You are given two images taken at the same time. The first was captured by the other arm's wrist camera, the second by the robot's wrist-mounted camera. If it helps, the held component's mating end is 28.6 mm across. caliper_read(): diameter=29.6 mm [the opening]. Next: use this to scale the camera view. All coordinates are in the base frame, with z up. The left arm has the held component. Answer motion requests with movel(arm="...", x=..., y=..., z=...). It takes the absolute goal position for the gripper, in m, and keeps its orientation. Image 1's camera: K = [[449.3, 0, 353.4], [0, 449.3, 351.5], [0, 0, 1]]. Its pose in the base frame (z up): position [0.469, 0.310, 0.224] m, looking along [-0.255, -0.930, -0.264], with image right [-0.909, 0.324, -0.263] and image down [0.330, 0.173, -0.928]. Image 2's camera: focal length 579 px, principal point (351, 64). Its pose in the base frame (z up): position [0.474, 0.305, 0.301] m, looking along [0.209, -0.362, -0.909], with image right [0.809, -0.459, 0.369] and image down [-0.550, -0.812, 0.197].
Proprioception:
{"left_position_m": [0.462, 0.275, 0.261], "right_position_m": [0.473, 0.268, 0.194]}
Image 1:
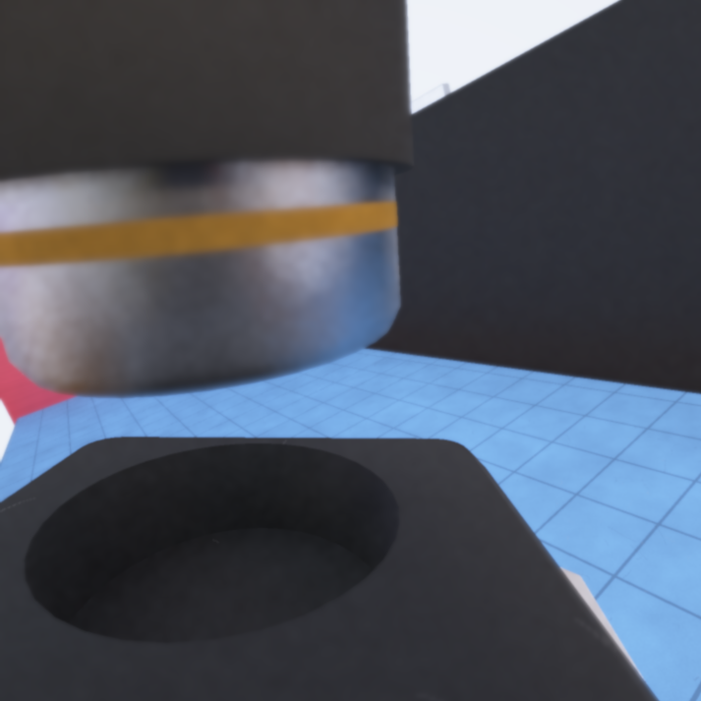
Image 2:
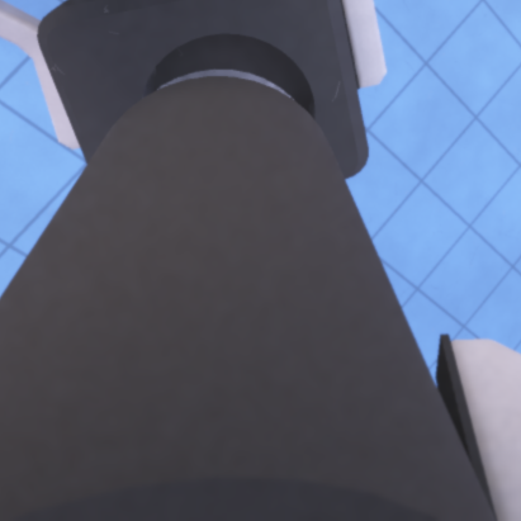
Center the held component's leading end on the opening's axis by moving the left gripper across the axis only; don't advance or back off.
movel(arm="left", x=0.462, y=0.275, z=0.261)
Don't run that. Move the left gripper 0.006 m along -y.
movel(arm="left", x=0.462, y=0.269, z=0.261)
